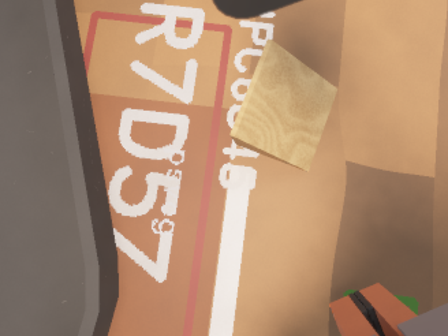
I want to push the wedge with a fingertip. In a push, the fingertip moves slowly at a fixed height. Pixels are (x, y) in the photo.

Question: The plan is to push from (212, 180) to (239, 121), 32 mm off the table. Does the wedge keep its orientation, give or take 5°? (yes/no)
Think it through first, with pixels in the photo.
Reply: In the photo, it goes mostly up.
The center of mass is at (277, 108). Projected to the push's height, it's at (278, 101).
The push's line passes left of the center of mass.
Pushing up, left of the center of mass, turns it clockwise.
Answer: no
